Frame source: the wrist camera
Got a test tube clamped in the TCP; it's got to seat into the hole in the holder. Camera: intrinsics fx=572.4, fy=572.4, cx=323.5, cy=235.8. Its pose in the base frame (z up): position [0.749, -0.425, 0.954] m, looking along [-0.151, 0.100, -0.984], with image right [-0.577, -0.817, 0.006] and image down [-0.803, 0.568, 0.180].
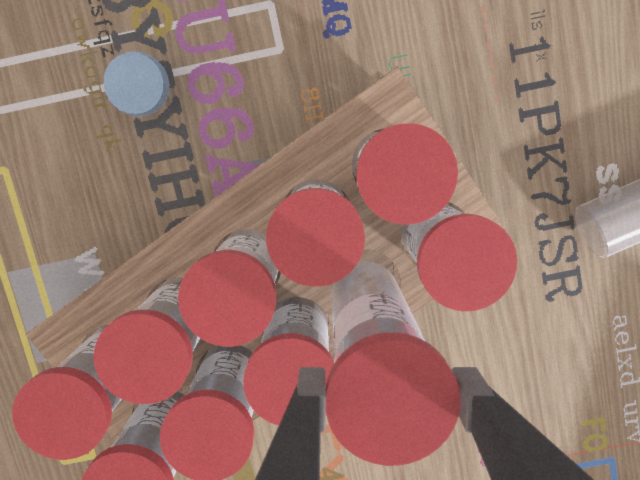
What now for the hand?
Move the test tube 1.4 mm right. Then push it straight in.
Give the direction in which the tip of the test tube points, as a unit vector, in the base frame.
[0.00, 0.00, -1.00]
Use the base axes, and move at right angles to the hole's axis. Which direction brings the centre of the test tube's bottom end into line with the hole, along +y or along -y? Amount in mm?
-y, 1.3 mm
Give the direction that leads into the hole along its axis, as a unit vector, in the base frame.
[0.00, 0.00, -1.00]
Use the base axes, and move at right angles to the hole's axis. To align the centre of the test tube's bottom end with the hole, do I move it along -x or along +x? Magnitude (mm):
-x, 0.5 mm
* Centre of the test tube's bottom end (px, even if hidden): (364, 293)
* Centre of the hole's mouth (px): (365, 283)
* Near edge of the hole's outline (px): (356, 250)
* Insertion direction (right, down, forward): [-0.01, -0.18, 0.98]
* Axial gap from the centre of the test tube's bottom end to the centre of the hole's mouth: 13.7 mm
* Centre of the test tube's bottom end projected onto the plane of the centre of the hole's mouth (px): (362, 284)
